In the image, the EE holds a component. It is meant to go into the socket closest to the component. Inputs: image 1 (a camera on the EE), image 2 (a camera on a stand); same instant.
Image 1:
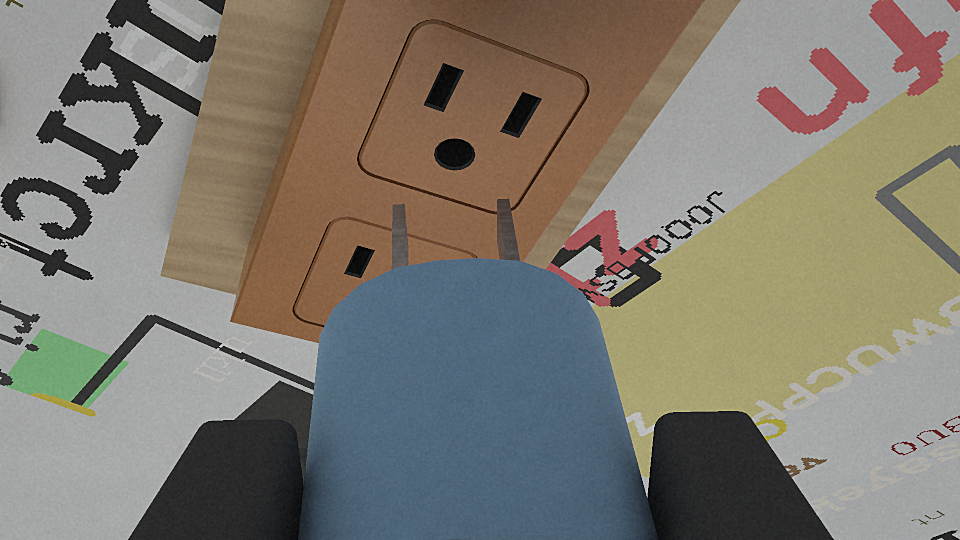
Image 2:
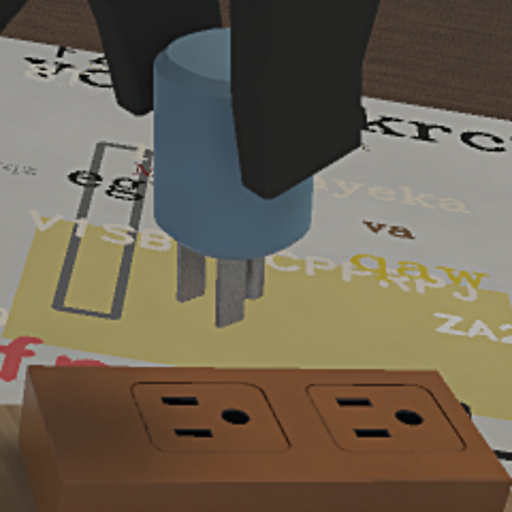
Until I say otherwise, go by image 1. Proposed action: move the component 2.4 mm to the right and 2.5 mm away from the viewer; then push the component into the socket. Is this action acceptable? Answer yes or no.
No. Tilt the component's back end 3° to the left and 8° away from the viewer, pivoting on its tip. Twist it 24° clockwise, as seen from its back end. Then make that move, and slide it straight in.
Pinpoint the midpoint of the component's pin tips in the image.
[453, 253]
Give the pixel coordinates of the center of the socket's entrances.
[469, 127]
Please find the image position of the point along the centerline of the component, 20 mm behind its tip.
[461, 365]
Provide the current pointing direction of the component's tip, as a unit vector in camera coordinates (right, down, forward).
[-0.07, -0.63, 0.77]
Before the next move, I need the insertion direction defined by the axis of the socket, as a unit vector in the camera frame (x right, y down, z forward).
[-0.02, -0.73, 0.68]
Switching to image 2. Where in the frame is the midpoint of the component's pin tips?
[229, 303]
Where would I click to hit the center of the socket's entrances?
[209, 416]
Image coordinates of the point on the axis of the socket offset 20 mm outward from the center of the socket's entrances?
[224, 335]
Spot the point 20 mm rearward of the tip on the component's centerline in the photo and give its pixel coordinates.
[232, 215]
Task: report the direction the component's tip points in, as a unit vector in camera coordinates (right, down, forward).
[0.00, 0.82, 0.58]
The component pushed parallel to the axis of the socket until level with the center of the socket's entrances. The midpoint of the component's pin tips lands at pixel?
[206, 424]
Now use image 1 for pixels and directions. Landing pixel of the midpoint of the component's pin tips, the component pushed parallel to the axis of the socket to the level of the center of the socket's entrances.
[453, 113]
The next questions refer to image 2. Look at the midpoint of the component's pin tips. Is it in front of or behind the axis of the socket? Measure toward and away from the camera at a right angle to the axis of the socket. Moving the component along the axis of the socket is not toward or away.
in front
